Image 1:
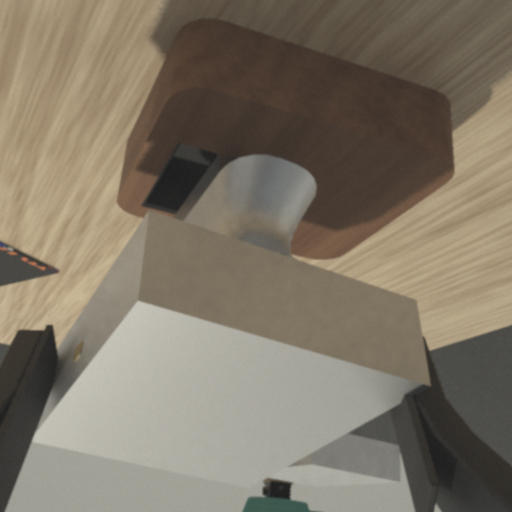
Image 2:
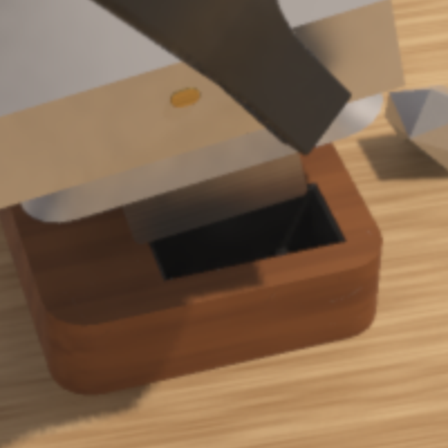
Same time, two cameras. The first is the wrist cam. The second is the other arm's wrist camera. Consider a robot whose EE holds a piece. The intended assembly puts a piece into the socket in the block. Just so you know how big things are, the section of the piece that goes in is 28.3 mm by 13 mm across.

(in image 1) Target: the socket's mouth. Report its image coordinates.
[190, 185]
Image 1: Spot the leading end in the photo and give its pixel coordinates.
[216, 201]
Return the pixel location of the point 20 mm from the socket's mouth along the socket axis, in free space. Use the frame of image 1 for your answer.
[179, 268]
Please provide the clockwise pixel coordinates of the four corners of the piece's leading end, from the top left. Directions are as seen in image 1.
[219, 153], [273, 173], [214, 243], [166, 227]
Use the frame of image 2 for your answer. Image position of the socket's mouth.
[242, 230]
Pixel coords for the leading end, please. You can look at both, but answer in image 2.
[214, 193]
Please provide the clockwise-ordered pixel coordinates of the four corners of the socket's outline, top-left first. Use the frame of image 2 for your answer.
[144, 220], [313, 186], [341, 239], [167, 276]
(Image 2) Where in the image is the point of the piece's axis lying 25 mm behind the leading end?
[180, 79]
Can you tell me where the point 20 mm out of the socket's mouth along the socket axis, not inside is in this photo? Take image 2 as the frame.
[243, 132]
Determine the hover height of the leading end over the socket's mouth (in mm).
4.0 mm
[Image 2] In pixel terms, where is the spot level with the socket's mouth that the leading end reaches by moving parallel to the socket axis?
[214, 211]
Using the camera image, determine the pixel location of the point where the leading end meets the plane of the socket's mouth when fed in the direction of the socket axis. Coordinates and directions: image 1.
[218, 186]
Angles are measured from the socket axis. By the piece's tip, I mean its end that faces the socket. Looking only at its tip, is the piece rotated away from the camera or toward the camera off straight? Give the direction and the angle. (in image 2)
Away from the camera, 5°
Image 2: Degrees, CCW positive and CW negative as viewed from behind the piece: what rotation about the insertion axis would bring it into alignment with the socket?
5°
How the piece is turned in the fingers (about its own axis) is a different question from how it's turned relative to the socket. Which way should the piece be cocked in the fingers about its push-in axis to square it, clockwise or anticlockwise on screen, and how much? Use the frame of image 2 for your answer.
anticlockwise, 29°
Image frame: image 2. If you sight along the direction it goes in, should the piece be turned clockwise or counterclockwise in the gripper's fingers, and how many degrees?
Counterclockwise, 29 degrees
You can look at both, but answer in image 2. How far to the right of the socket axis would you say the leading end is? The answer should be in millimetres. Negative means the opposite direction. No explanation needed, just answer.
-4.5
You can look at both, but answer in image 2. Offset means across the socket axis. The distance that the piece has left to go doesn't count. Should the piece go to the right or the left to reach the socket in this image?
The right
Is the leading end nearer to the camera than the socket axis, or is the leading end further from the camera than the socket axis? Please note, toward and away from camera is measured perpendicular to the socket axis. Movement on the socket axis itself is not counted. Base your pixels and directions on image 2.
Further
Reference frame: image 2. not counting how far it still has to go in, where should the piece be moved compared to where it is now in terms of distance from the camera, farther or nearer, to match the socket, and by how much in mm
nearer, 4.4 mm
